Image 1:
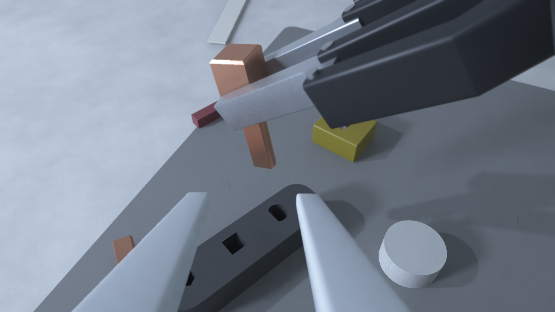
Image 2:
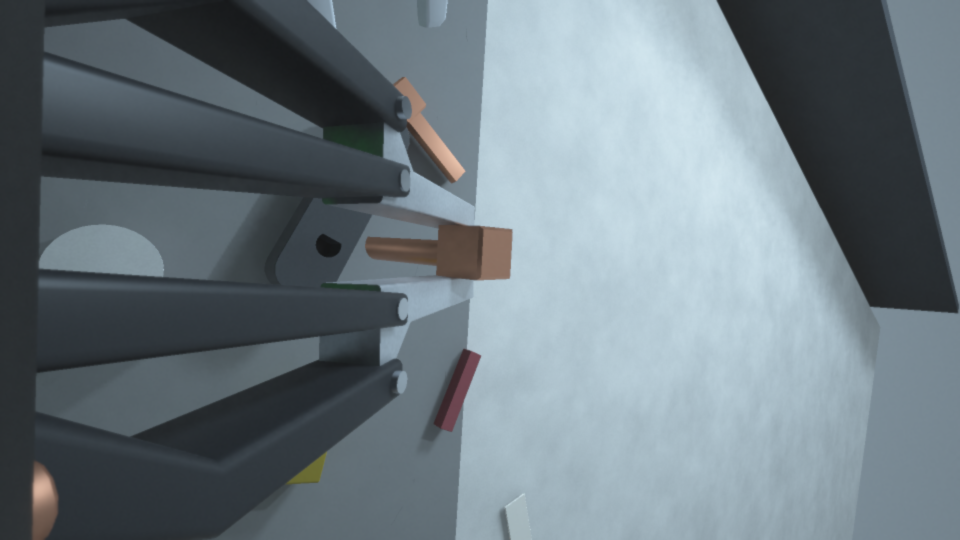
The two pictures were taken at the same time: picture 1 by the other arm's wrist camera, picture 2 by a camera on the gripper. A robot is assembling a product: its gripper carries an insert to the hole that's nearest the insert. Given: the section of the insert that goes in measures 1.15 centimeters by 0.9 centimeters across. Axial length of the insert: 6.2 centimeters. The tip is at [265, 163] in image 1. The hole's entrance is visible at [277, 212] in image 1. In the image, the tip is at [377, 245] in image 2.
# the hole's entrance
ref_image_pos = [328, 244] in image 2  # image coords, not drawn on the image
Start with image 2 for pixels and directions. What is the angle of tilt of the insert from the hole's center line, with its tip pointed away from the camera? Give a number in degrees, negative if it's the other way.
-12.1

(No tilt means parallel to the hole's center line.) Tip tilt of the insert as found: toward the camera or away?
As found, the tip is tilted 12.1° toward the camera.

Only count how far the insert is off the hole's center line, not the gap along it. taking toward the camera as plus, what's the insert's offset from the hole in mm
-7.1 mm

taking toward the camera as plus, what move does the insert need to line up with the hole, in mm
+7.1 mm

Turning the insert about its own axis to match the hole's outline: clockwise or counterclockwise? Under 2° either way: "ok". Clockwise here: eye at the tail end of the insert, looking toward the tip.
clockwise

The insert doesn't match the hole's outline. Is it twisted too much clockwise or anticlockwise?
anticlockwise

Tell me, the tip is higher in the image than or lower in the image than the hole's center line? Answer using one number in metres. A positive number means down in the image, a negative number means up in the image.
0.0013

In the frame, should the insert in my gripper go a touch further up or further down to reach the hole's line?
up

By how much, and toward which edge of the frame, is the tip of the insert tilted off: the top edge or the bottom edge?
4.0° toward the top edge

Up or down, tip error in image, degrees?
Up 4.0°
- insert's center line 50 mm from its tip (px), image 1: [241, 77]
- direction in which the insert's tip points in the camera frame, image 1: [0.18, 0.75, 0.64]
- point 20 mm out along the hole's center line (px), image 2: [343, 244]
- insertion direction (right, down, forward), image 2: [-0.61, -0.01, 0.80]
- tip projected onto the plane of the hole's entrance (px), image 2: [344, 246]
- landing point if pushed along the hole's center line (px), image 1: [266, 207]
